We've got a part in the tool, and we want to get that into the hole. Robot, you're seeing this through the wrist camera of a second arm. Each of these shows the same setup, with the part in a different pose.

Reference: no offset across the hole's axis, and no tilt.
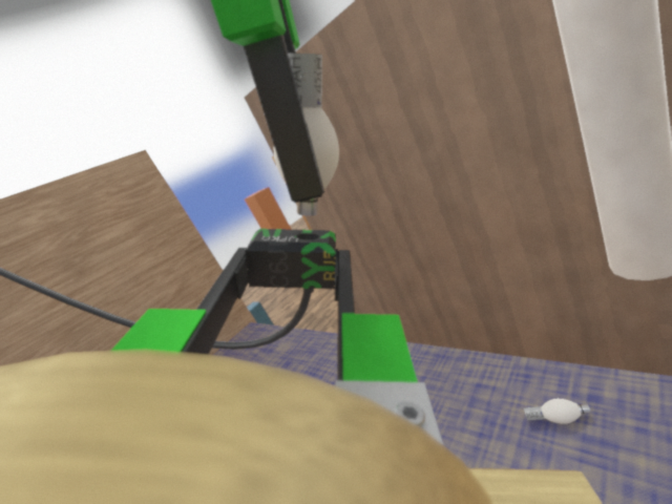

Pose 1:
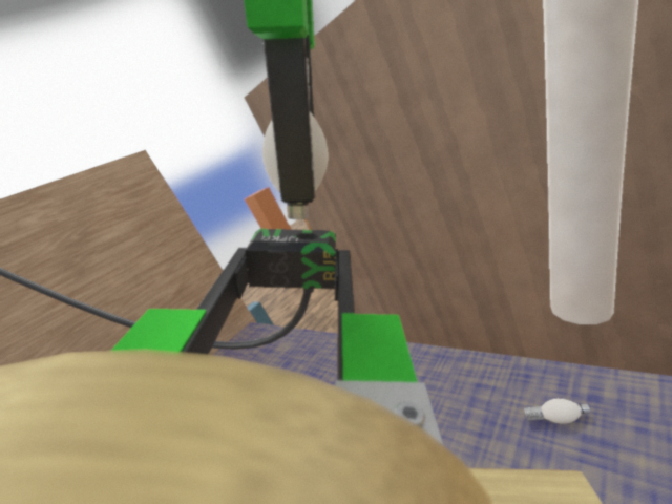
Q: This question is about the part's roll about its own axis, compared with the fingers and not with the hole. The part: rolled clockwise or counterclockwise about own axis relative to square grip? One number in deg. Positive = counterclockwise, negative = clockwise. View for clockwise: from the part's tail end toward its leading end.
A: 0.1

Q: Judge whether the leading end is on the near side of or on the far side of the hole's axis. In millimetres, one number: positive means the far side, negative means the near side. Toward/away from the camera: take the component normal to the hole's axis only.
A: -2.2

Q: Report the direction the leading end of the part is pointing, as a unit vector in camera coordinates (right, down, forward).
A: [0.00, 0.93, 0.37]

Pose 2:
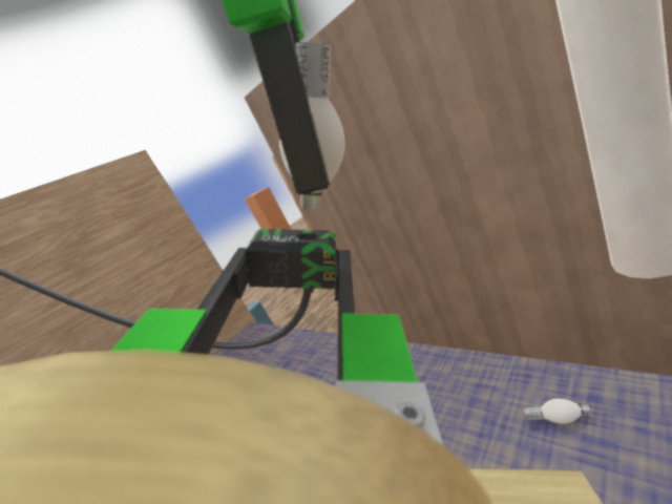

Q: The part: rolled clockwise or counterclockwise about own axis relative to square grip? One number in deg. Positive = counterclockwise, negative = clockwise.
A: -9.6

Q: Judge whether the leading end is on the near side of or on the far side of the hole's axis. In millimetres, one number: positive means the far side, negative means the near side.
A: -1.0

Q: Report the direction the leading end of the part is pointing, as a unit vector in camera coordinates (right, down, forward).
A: [-0.04, 0.91, 0.41]

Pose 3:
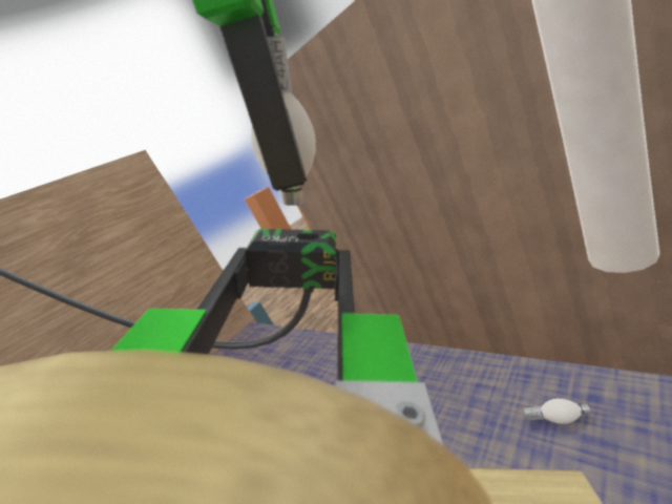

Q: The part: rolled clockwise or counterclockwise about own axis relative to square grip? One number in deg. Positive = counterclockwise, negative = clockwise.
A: -21.1

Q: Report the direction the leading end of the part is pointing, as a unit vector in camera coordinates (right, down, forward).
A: [0.10, 0.88, 0.46]

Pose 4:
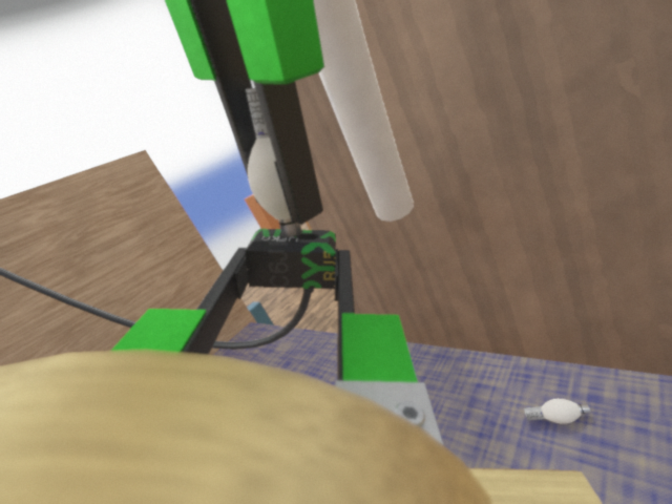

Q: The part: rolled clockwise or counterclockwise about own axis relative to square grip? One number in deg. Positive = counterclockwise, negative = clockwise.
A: -25.3

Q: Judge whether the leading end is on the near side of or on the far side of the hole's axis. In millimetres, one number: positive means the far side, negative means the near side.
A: 0.6

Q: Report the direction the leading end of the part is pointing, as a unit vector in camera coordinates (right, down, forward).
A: [0.12, 0.88, 0.46]

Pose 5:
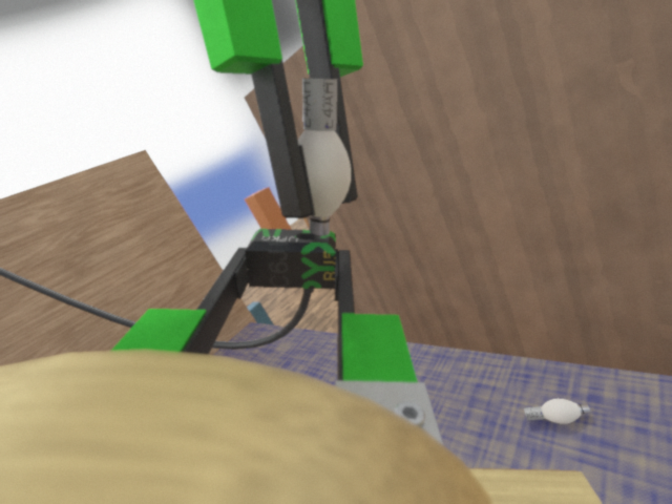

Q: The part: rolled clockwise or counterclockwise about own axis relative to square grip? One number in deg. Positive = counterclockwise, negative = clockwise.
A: 15.1

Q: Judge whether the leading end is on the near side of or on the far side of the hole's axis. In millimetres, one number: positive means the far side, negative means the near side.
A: -2.7

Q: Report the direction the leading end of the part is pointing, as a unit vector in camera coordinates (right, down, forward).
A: [-0.03, 0.89, 0.46]

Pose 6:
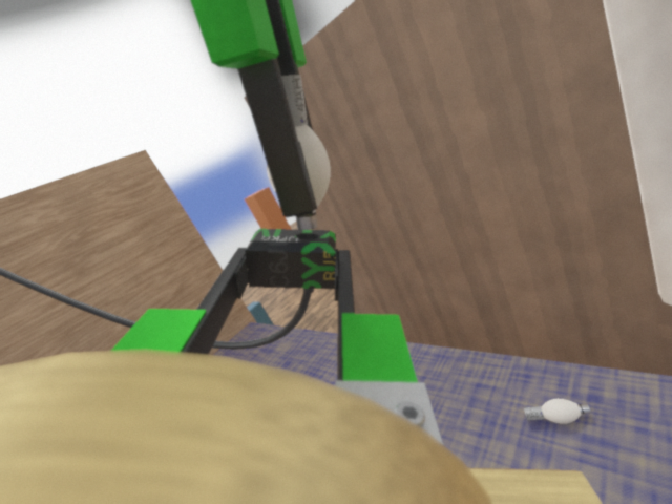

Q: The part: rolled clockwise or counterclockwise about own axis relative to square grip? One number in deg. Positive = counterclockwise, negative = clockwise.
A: 3.4

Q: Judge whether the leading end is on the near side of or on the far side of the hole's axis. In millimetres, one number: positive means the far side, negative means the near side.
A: 0.0

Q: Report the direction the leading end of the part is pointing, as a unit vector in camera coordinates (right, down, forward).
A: [0.11, 0.88, 0.45]

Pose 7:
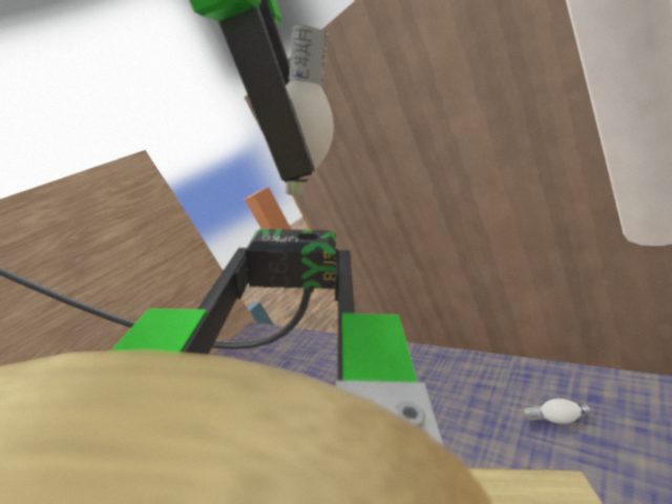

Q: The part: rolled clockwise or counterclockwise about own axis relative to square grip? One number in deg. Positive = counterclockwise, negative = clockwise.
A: 24.9

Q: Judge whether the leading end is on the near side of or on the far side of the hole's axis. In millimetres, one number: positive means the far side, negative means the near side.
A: 0.8

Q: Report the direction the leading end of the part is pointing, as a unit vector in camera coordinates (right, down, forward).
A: [-0.14, 0.91, 0.39]
